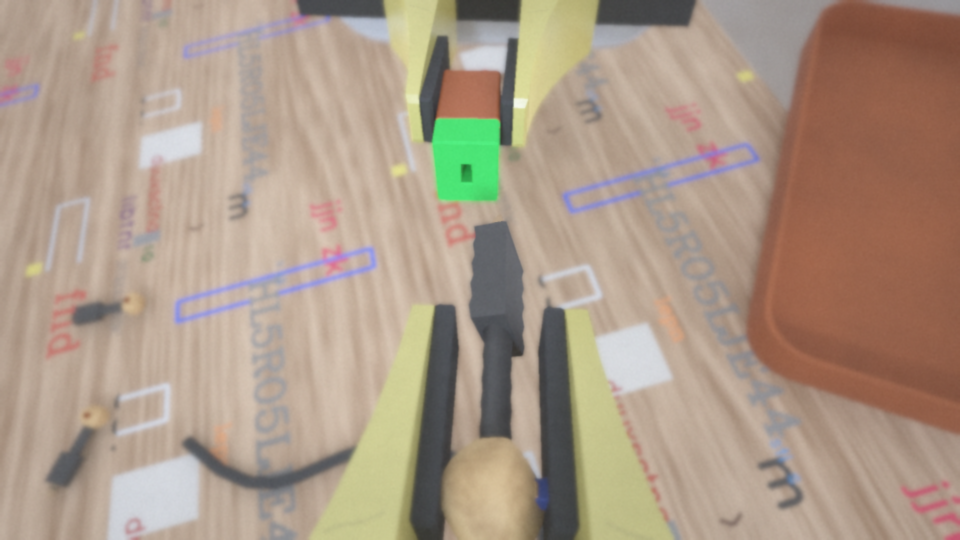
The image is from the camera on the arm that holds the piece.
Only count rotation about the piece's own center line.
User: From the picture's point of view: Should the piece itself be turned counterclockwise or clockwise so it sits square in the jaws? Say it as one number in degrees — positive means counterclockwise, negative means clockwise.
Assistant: -15
